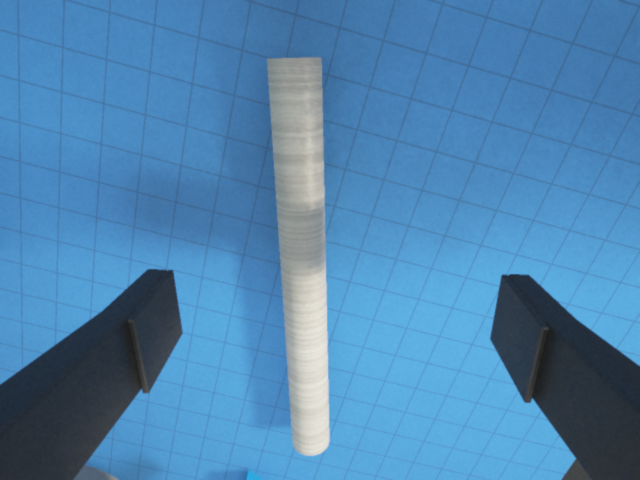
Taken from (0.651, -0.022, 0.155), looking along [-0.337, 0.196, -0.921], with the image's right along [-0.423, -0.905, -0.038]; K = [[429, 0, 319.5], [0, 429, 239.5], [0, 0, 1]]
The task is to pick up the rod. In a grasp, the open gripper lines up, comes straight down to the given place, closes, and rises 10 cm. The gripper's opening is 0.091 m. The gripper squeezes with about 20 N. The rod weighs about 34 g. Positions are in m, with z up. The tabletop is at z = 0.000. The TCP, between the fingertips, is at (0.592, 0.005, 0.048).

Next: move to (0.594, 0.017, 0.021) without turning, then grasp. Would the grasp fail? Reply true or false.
true

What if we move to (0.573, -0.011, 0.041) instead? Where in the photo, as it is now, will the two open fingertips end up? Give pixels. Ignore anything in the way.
(262, 319) and (556, 324)

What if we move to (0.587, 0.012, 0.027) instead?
(190, 289) and (458, 293)

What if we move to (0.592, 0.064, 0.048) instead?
(23, 366) and (308, 373)

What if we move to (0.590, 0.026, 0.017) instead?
(162, 281) and (410, 285)

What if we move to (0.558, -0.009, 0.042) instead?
(278, 359) and (564, 365)

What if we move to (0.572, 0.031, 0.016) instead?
(179, 323) and (416, 327)

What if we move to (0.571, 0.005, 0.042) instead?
(221, 341) and (509, 347)
